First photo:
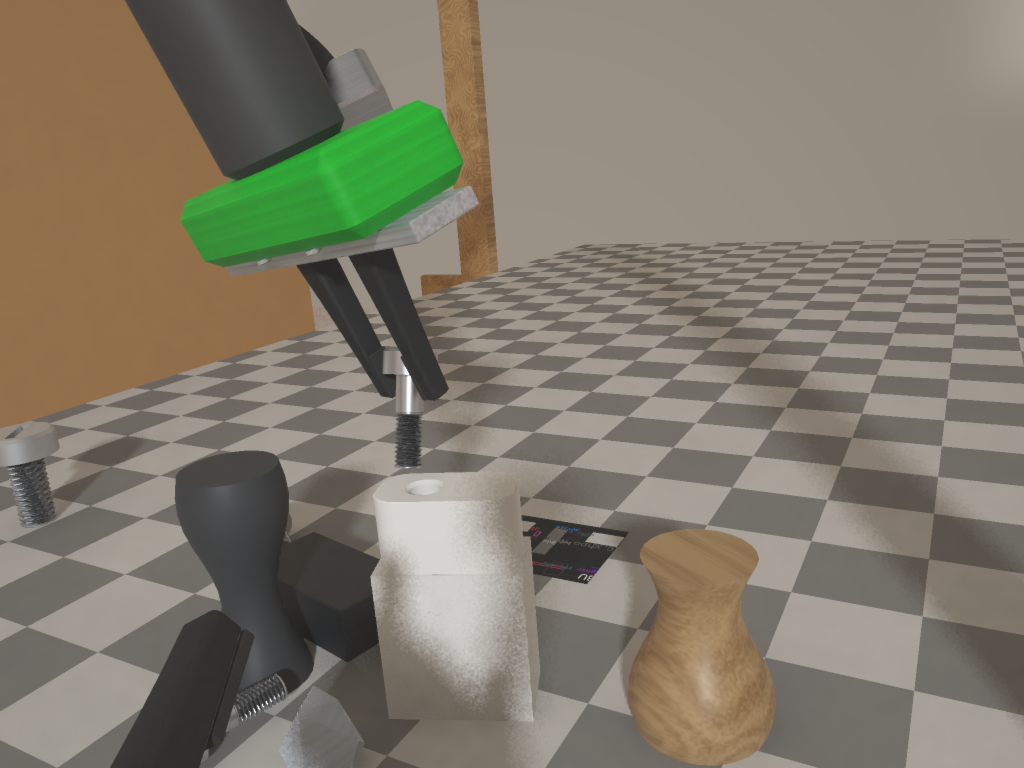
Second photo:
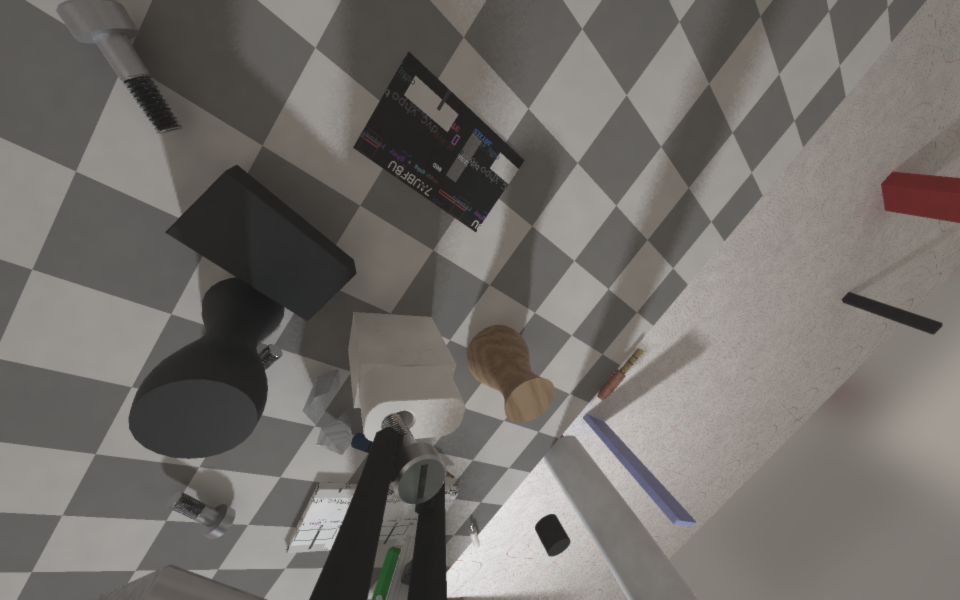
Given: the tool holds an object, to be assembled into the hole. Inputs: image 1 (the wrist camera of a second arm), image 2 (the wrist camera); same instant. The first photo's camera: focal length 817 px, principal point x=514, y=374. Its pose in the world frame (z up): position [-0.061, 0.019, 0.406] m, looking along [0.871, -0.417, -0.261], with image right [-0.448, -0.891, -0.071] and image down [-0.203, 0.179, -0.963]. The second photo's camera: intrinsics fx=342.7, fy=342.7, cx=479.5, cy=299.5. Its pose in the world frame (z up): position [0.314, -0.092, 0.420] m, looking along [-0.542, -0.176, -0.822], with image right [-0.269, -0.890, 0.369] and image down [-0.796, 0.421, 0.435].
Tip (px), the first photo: x=408, y=466
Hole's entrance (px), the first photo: x=424, y=487
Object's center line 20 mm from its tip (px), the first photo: x=409, y=409
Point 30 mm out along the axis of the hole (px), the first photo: x=415, y=403
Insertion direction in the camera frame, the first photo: [0.07, 0.96, 0.26]
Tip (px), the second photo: x=391, y=422
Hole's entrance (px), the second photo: x=401, y=421
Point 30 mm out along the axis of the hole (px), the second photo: x=415, y=475
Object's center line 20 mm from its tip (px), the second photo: x=404, y=447
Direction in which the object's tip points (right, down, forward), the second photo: [-0.48, -0.19, 0.86]
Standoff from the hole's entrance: 5.5 mm
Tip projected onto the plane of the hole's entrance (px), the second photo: x=390, y=414
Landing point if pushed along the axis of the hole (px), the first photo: x=409, y=481

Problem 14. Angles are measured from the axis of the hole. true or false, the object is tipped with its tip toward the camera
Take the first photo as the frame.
true

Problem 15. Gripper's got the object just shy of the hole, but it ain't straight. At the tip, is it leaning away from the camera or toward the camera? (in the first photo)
Toward

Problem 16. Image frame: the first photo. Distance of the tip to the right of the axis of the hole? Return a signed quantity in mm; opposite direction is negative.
-4.9

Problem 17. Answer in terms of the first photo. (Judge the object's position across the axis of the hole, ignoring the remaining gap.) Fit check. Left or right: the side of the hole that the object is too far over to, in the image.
Left

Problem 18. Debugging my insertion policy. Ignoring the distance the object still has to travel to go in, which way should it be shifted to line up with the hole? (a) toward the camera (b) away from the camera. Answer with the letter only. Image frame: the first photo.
a

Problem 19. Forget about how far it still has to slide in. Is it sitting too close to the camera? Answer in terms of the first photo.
No

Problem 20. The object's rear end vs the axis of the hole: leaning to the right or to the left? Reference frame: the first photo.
Right

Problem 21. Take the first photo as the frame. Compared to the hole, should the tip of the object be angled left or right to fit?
Right.

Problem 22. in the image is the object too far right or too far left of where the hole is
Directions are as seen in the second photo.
too far left

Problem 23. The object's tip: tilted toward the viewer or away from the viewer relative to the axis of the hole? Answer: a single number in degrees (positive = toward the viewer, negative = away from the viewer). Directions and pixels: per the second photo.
-13

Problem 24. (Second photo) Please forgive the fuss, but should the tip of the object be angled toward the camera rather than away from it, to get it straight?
Yes
